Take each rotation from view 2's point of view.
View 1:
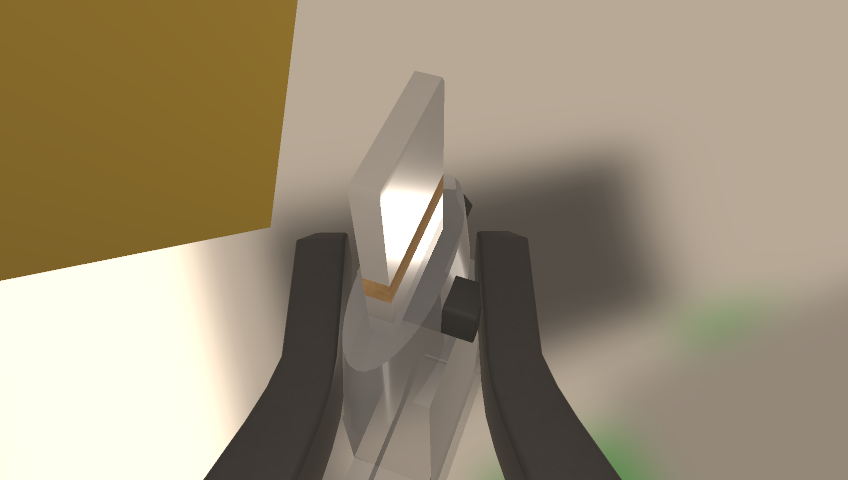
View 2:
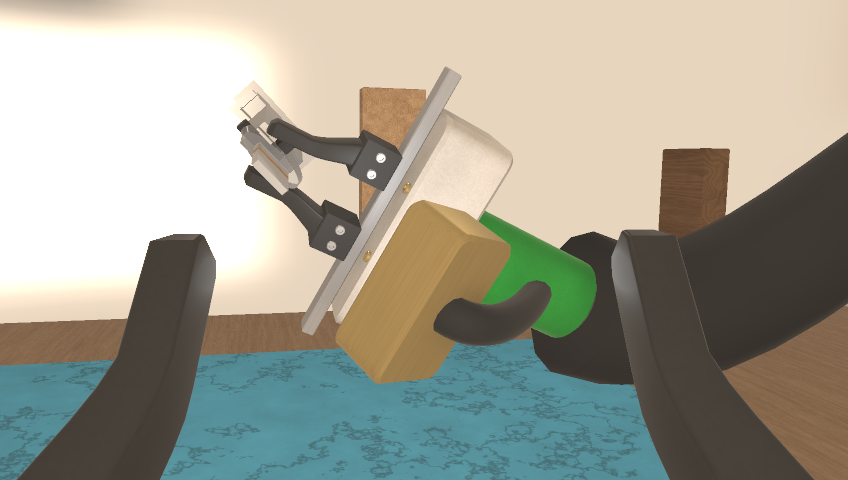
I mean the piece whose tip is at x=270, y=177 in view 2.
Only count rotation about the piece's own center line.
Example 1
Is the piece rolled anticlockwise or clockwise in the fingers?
Clockwise
